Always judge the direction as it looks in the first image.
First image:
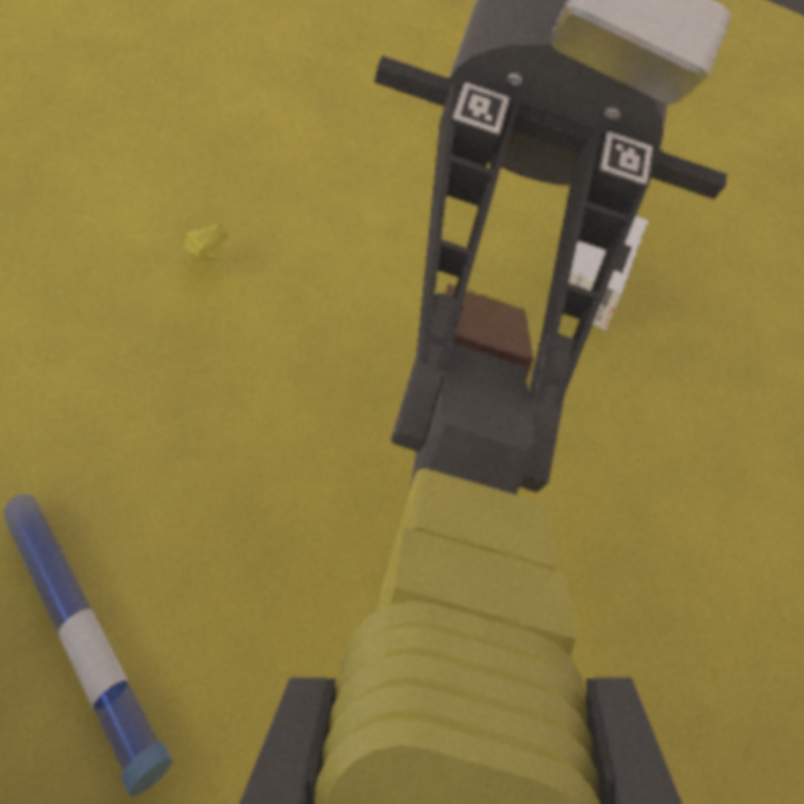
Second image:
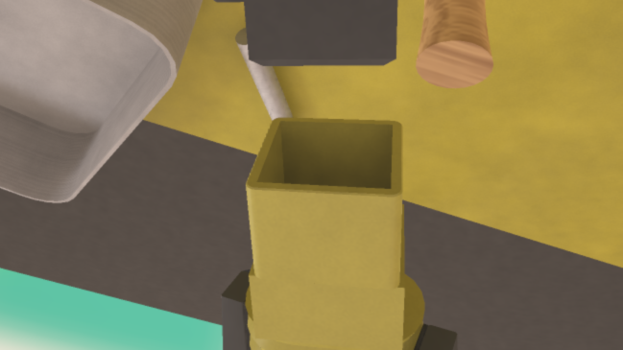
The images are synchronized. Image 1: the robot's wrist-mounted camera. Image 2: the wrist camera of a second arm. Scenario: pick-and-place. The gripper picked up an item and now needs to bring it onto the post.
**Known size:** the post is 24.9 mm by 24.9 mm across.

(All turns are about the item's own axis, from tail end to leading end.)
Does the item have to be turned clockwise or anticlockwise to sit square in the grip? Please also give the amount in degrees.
Anticlockwise, 16 degrees
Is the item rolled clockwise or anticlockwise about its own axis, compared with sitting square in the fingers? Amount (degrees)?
Clockwise, 16 degrees
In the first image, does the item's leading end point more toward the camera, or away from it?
Away
